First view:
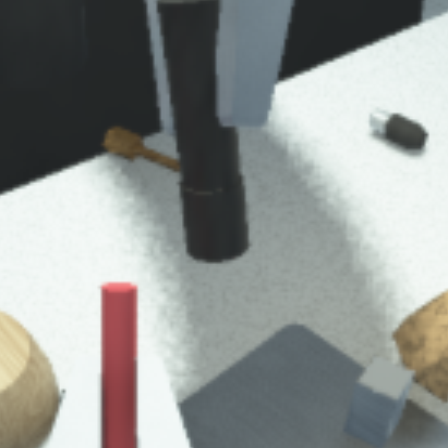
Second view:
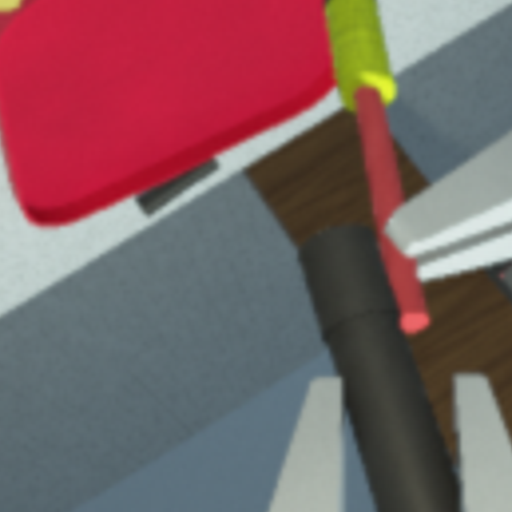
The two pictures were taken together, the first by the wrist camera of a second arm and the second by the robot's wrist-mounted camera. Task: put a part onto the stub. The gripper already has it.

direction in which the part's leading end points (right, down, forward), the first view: [0.13, 0.97, 0.23]
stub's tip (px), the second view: [411, 322]
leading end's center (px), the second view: [335, 243]
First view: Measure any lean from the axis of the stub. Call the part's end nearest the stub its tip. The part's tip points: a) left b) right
b
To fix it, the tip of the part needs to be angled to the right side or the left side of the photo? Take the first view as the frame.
It needs to be angled to the left side.
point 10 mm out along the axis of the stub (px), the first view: [118, 226]
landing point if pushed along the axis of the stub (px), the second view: [334, 234]
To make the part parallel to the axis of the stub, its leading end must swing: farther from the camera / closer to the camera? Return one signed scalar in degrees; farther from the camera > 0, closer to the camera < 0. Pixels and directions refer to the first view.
-14
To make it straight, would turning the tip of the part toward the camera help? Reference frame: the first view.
Yes
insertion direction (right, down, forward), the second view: [-0.15, -0.66, 0.74]
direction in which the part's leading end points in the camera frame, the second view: [-0.30, -0.78, 0.55]
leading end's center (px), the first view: [218, 249]
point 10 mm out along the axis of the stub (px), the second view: [420, 371]
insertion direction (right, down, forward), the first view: [0.00, 1.00, -0.01]
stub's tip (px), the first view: [118, 286]
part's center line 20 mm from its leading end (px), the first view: [208, 150]
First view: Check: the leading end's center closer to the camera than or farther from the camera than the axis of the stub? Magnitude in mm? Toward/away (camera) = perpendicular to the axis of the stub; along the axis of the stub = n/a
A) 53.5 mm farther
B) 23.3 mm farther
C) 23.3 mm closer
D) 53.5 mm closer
B
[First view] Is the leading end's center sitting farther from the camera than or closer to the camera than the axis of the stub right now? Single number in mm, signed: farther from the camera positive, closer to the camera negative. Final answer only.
23.3
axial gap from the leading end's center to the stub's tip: 1.7 mm
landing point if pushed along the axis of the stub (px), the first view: [218, 257]
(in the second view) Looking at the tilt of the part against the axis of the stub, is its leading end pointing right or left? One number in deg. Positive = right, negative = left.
-8
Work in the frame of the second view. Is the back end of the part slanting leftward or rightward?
It slants rightward.
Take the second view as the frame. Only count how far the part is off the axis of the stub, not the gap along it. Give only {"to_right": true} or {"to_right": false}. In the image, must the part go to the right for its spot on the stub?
{"to_right": true}
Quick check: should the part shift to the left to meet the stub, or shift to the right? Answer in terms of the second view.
It should shift to the right.
